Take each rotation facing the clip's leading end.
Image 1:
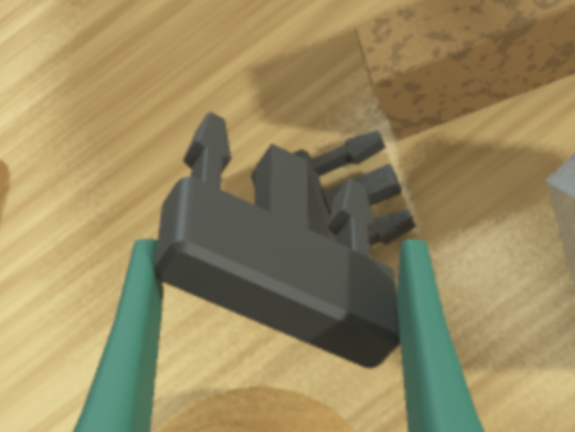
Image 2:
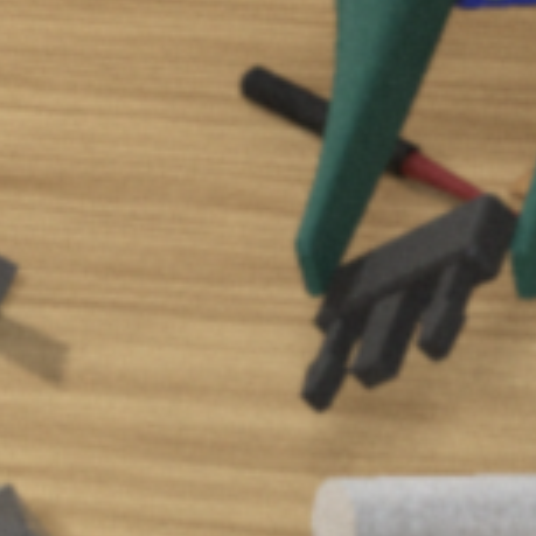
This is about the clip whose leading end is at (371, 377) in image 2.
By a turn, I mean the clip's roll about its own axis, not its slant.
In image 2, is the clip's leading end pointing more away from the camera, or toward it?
toward
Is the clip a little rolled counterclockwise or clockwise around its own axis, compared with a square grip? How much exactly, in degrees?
counterclockwise, 30.4 degrees
